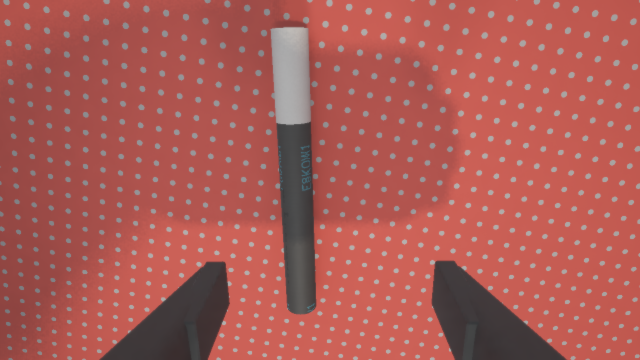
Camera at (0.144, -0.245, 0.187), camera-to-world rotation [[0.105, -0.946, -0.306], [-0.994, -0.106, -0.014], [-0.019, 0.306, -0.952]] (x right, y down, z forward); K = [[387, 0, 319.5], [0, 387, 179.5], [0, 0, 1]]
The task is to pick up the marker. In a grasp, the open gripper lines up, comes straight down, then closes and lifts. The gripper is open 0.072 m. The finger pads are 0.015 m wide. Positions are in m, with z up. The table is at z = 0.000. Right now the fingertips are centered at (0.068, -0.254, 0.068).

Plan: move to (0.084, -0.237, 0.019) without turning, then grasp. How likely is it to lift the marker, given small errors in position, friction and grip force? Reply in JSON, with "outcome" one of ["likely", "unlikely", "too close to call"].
{"outcome": "unlikely"}
